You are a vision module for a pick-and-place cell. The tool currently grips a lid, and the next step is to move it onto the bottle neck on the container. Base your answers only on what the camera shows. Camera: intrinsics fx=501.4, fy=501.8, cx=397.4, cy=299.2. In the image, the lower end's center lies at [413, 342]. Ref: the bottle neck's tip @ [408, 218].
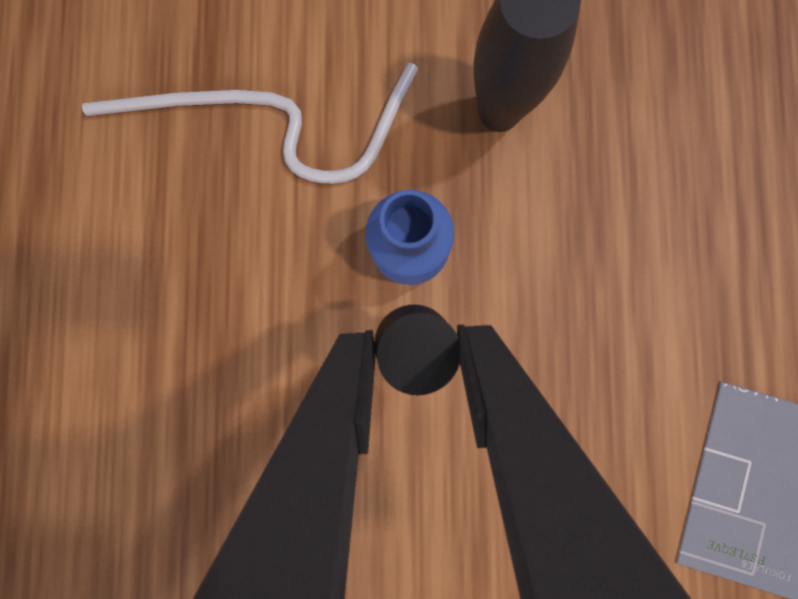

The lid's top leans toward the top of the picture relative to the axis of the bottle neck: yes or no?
No
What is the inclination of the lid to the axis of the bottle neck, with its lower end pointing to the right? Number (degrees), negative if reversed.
-8
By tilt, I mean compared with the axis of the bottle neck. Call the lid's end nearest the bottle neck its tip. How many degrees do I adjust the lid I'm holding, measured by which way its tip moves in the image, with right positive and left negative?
8°
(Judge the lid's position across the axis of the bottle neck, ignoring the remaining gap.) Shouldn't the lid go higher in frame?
Yes
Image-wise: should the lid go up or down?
Up
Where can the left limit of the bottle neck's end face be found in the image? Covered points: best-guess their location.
[378, 219]
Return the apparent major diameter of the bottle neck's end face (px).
60
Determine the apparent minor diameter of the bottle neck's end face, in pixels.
59
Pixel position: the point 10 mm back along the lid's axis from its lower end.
[418, 352]
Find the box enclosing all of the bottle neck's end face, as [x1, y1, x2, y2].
[379, 189, 438, 248]
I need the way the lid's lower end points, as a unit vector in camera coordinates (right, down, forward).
[-0.10, -0.17, 0.98]
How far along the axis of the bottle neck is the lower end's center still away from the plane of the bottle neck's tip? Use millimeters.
Can't tell exactly when looking along the axis: probably 0 to 9 mm. A side view would settle it.
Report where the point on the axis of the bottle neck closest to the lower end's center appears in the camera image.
[408, 216]
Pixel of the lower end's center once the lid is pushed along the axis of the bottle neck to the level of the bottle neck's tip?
[413, 342]
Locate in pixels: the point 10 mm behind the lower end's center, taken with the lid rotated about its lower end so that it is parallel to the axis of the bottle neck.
[412, 342]
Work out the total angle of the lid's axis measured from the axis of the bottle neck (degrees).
17
